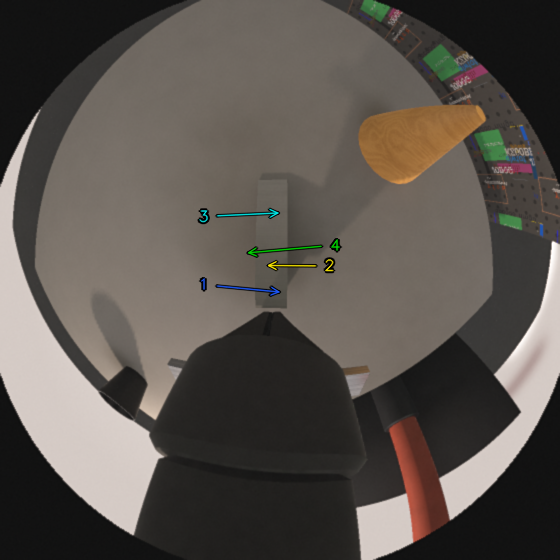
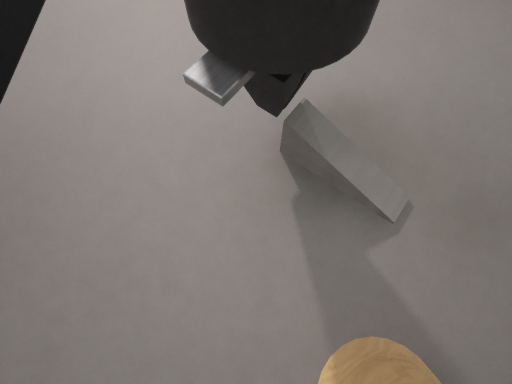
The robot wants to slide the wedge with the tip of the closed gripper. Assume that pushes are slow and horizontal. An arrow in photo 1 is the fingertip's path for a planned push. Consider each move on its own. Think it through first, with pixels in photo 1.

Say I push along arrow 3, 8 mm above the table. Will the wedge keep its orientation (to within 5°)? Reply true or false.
Center of mass: (272, 254)
Path: (217, 215) to (277, 212)
Looking along the push, its line passes 31 mm left of the center of mass.
Pushing on the left turns it clockwise.
Answer: false

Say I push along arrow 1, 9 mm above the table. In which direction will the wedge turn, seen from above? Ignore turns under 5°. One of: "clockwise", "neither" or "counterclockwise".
Center of mass: (272, 254)
Path: (217, 286) to (278, 291)
Looking along the push, its line passes 32 mm right of the center of mass.
Pushing on the right turns it counterclockwise.
Answer: counterclockwise
